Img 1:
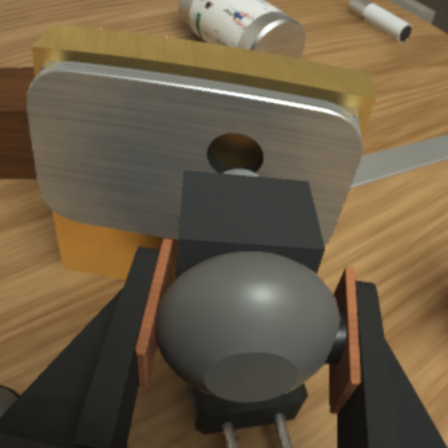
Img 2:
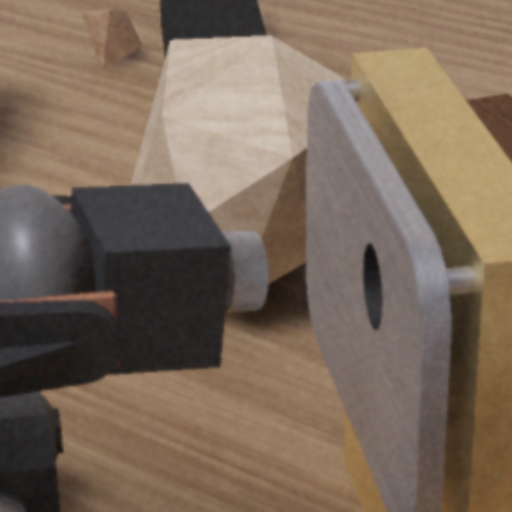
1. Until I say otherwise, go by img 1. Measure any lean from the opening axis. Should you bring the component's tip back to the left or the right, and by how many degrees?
The right, 7°
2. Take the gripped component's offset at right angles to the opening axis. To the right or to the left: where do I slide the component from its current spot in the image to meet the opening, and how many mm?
To the left, 2.5 mm
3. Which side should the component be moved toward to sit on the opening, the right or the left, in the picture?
left
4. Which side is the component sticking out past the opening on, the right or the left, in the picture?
right
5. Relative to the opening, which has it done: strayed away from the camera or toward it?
toward
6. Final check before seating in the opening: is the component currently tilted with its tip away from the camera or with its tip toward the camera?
It is tilted with its tip 6° away from the camera.
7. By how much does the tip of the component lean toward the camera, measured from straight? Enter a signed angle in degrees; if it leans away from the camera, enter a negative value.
-6°
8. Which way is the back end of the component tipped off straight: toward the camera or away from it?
The back end is tipped toward the camera.
